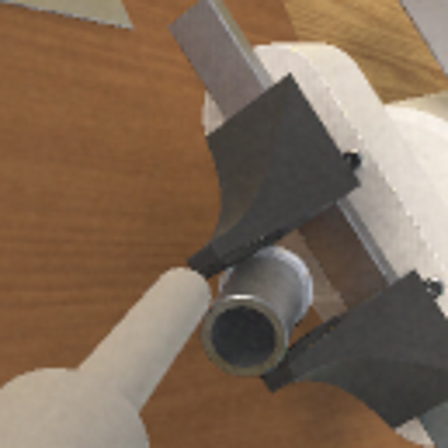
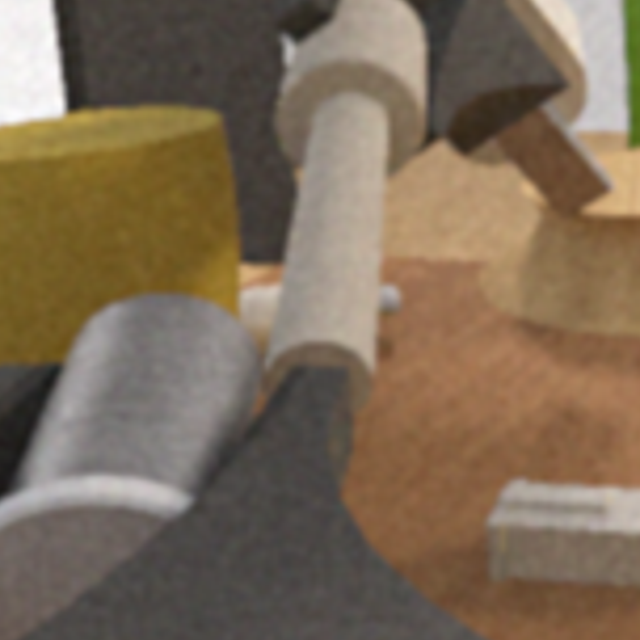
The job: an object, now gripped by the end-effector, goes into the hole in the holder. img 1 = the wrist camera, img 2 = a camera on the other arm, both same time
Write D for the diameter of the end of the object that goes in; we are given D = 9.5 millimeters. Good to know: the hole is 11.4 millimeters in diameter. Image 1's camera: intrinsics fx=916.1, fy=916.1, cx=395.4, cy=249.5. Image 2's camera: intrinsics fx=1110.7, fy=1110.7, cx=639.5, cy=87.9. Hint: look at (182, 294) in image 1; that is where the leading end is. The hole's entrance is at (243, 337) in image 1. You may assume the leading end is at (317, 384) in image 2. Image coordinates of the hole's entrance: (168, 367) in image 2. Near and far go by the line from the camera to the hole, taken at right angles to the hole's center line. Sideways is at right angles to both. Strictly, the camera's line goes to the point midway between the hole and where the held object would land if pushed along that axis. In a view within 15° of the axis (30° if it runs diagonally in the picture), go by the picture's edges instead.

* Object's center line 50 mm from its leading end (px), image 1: (76, 432)
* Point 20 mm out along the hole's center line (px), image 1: (219, 388)
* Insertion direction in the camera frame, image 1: [0.03, -0.29, 0.96]
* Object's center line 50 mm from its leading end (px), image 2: (349, 135)
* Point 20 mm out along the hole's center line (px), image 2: (205, 245)
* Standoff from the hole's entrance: 0 mm
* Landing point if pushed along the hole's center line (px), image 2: (317, 386)
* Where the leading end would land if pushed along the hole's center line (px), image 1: (183, 294)
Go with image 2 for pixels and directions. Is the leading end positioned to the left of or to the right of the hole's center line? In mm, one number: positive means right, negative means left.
+13
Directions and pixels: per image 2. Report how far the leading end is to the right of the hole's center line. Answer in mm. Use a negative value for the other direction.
+13
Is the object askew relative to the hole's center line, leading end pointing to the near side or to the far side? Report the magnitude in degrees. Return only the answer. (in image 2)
Far side, 1°
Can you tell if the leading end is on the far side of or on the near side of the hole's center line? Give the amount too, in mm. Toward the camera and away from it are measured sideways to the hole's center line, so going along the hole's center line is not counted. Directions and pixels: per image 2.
0 mm
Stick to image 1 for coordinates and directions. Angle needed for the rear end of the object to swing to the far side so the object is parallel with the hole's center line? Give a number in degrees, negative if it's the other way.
+1
